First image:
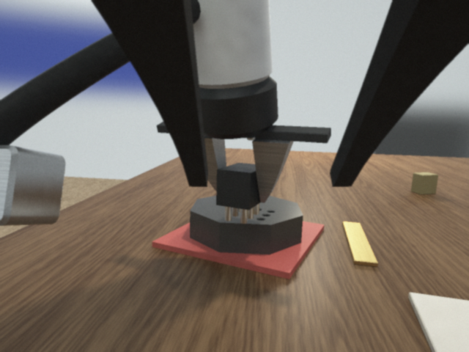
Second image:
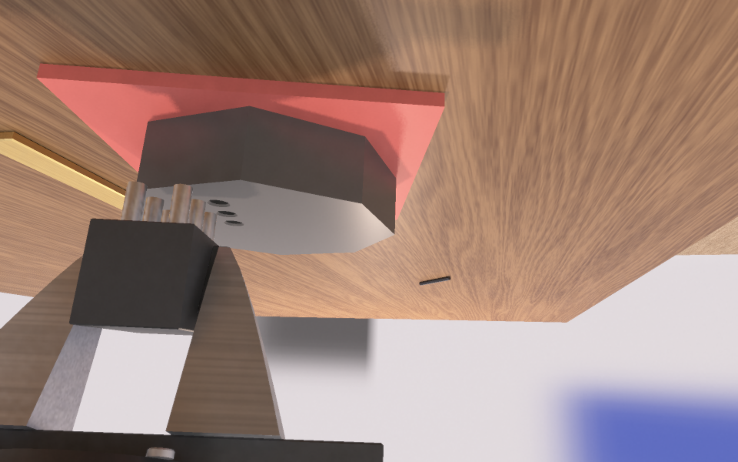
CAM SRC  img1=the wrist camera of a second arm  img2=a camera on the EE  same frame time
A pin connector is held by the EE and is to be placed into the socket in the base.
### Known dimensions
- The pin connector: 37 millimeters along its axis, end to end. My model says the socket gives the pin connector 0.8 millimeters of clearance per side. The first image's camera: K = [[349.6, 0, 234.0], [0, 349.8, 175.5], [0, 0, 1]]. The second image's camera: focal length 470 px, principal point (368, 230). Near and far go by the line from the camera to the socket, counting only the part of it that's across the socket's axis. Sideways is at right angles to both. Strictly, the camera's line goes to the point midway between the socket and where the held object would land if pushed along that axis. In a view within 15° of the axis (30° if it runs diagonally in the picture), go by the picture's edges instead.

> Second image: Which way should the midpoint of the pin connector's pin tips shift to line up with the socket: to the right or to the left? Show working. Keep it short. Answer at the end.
Leading end at (176, 200), socket at (209, 213)
Gap along the axis ≈ 6.8 mm
Pushed straight in, it lands at (180, 178)
Its miss has a component of 34.2 px to the left
Scale that way ≈ 3.26 px/mm
Offset = 34.2 / 3.26 = 10.5 mm
Answer: right

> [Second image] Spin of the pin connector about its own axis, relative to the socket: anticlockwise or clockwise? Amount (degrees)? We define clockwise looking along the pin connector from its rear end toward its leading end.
1° anticlockwise

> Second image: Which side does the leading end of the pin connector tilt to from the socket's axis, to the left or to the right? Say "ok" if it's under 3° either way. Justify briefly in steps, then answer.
Leading end at (176, 200)
30 mm back along its center line: (159, 305)
If it were straight, that would be at (159, 305)
The difference has a component of 0.0 px to the right
At about 4.0 px/mm, that's 0.0 / 4.0 = 0.0 mm
Its rear end leans asin(0.0 / 30) = 0° that way
Answer: ok

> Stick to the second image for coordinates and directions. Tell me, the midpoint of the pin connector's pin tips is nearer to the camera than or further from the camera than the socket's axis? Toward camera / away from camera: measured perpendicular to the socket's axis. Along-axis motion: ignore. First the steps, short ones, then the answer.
The second image: leading end at (176, 200), socket at (209, 213)
The first image: leading end at (242, 216), socket at (259, 214)
Let g be the gap along the axis, d the offset away from the second image's camera, and s the offset to the right in the second image
s ≈ -10.5 mm
In the second image it looks -2.3 mm out along the axis: 0.96 g + 0.27 d + 0.01 s = -2.3
In the first image it looks -12.2 mm across the axis (right is positive): 0.63 d - 0.78 s = -12.2
Solving: g = 6.8 mm, d = -32.4 mm
Answer: nearer
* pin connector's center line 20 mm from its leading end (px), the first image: (243, 190)
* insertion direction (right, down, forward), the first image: [-0.03, 0.98, 0.19]
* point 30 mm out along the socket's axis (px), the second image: (198, 296)
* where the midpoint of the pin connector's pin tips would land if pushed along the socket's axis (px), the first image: (242, 225)
